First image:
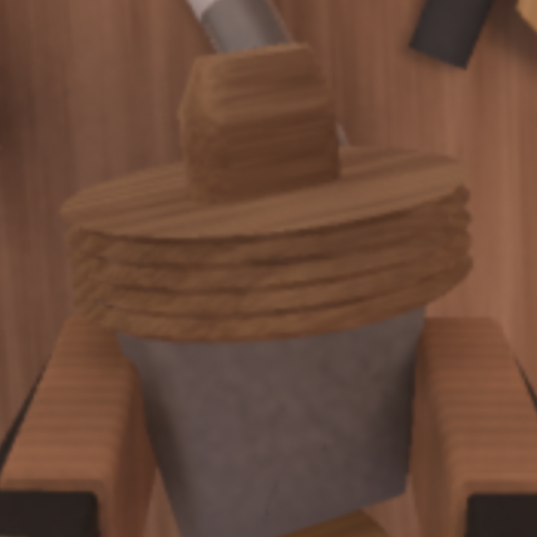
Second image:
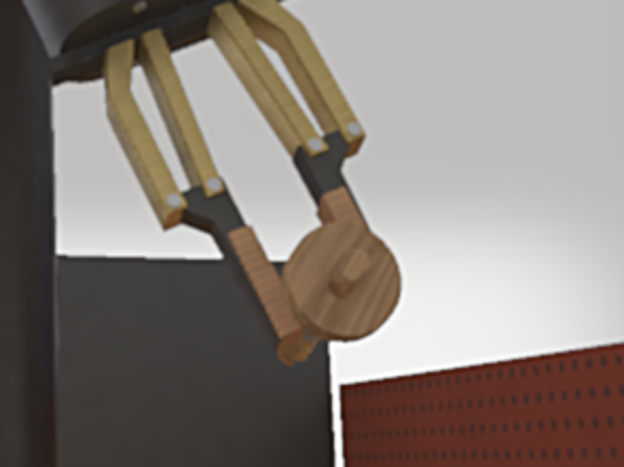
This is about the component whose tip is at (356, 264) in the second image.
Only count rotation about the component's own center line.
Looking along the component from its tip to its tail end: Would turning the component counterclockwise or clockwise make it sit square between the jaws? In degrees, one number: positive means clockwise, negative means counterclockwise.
31
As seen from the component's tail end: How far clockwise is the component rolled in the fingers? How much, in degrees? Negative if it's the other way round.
31
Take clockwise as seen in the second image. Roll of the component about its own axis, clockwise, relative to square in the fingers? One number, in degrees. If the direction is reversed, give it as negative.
-31
